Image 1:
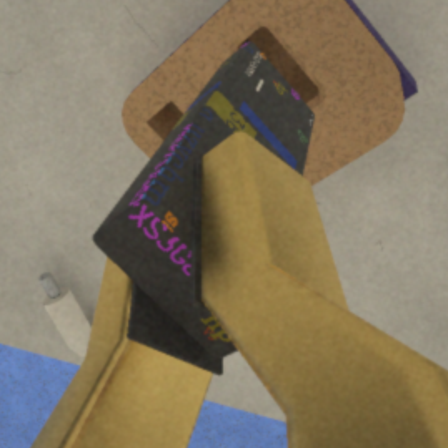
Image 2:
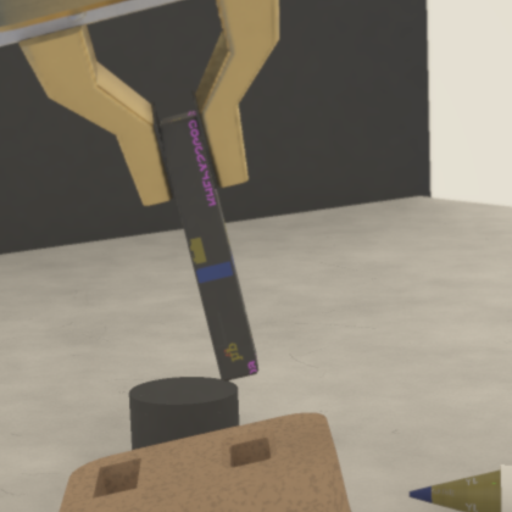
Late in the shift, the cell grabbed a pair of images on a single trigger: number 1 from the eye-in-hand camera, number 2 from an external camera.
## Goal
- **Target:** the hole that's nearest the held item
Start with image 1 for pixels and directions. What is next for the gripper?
Move the held item 3.4 mm further from the camera. Then push it straight in.
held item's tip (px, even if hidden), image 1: (268, 90)
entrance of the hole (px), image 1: (277, 72)
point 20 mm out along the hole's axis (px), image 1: (265, 98)
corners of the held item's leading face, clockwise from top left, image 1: (223, 65), (250, 42), (313, 115), (285, 134)
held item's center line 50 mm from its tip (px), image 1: (219, 200)
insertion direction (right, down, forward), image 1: [0.26, -0.49, 0.84]
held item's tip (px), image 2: (239, 367)
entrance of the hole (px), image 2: (248, 447)
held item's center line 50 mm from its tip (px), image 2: (196, 193)
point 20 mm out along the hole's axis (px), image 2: (231, 379)
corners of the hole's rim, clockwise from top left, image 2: (228, 438), (266, 430), (270, 456), (229, 466)
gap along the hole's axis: 22.4 mm
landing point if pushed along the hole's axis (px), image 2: (258, 443)
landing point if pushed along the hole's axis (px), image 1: (281, 62)

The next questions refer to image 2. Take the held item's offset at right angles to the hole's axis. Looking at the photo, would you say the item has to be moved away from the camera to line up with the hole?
No

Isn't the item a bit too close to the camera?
No
